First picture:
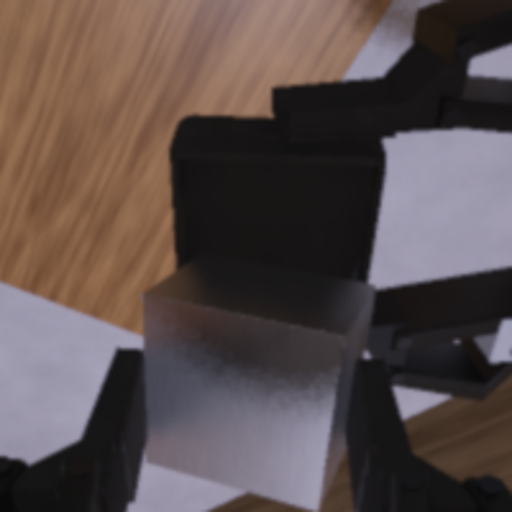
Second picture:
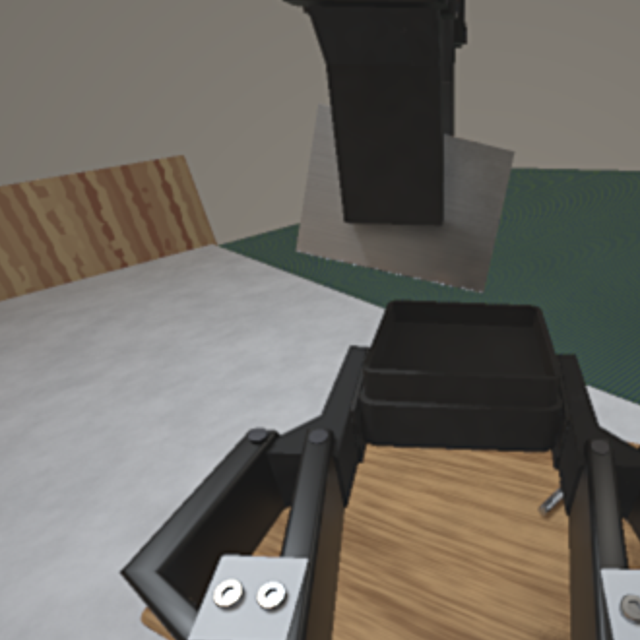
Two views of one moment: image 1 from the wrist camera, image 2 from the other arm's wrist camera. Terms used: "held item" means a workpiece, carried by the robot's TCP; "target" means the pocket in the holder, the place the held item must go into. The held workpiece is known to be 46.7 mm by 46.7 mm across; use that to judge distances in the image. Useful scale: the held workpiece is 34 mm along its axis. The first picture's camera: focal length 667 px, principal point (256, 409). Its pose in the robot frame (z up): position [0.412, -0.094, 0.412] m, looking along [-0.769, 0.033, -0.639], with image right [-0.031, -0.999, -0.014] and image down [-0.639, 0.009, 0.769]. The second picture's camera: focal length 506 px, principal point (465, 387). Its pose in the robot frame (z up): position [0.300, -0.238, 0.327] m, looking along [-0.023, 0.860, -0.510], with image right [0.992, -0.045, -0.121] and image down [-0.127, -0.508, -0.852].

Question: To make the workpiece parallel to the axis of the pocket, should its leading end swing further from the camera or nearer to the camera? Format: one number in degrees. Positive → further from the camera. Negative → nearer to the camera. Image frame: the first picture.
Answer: -12
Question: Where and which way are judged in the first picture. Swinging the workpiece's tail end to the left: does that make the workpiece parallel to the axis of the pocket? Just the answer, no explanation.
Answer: no
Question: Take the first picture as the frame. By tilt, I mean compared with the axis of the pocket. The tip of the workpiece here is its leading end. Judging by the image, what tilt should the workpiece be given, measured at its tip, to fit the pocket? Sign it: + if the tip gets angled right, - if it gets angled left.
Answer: -19°
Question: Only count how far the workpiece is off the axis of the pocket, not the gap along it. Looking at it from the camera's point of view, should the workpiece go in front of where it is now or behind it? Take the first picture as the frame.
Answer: front
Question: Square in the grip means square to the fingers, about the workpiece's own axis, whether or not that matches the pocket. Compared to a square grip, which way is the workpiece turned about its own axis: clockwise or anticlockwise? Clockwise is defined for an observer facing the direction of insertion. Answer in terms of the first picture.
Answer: clockwise
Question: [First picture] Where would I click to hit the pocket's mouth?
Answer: (274, 253)
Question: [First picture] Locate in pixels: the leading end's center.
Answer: (279, 350)
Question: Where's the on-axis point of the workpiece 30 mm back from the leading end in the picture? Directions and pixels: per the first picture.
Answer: (239, 399)
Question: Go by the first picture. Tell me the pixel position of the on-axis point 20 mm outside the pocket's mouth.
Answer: (274, 291)
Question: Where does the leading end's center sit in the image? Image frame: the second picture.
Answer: (400, 274)
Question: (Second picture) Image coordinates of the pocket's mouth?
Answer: (463, 333)
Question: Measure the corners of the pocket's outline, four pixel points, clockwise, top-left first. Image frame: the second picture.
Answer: (393, 301), (535, 307), (555, 376), (368, 368)
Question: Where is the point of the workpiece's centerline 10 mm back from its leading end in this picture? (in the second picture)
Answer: (407, 240)
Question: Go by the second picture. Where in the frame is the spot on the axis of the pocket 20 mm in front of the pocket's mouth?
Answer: (466, 271)
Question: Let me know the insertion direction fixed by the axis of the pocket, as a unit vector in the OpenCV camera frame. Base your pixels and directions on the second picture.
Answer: [-0.04, 0.86, 0.51]
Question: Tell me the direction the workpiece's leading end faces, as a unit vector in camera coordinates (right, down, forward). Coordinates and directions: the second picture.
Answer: [-0.22, 0.96, 0.19]
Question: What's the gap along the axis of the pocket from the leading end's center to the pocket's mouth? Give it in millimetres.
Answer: 18.9 mm
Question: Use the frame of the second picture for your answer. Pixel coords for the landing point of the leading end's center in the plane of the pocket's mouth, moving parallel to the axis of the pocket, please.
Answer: (402, 334)
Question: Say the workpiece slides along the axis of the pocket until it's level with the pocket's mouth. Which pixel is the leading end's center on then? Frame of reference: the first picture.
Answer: (278, 312)
